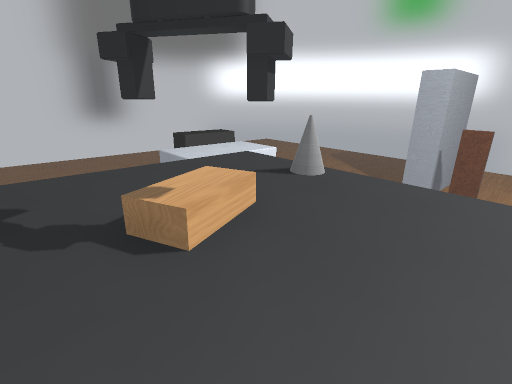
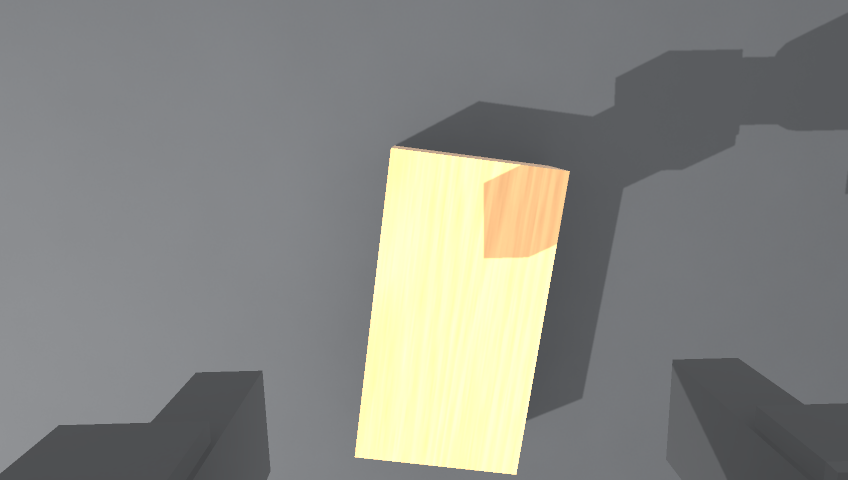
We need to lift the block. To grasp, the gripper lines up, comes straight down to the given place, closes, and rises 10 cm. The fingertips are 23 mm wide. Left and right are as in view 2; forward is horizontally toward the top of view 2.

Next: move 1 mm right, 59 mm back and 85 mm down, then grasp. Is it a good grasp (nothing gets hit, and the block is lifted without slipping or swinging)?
Yes.

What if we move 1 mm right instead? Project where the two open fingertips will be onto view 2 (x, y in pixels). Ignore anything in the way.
(271, 419) and (671, 408)

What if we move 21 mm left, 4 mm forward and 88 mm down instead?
(270, 288) and (505, 282)

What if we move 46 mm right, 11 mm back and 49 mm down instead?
(463, 372) and (744, 364)

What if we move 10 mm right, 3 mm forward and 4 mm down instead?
(316, 398) and (703, 388)

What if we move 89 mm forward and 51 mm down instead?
(298, 24) and (612, 18)

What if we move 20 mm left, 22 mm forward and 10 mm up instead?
(142, 340) and (596, 328)
